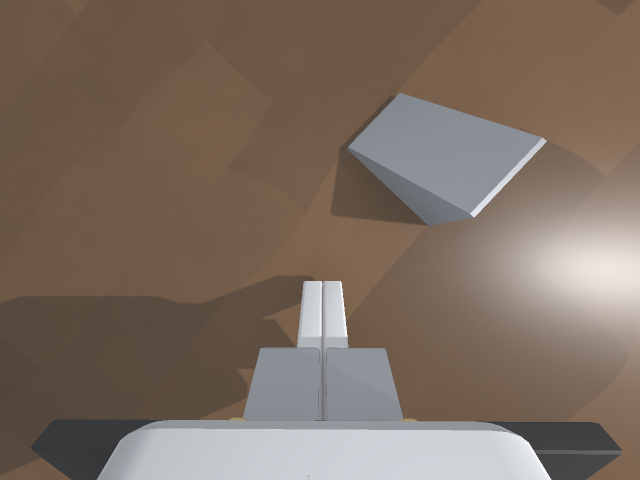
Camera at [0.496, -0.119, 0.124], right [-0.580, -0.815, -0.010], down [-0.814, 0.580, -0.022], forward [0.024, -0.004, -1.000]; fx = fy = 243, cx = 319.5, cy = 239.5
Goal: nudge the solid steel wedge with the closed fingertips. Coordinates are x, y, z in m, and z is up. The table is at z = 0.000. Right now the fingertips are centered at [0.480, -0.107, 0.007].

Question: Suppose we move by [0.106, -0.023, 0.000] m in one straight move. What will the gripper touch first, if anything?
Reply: Nothing

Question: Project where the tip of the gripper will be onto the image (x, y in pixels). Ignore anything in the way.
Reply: [233, 82]

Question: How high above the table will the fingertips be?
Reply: 0.007 m

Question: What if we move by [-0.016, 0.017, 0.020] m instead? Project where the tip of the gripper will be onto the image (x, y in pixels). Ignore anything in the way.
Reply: [311, 354]
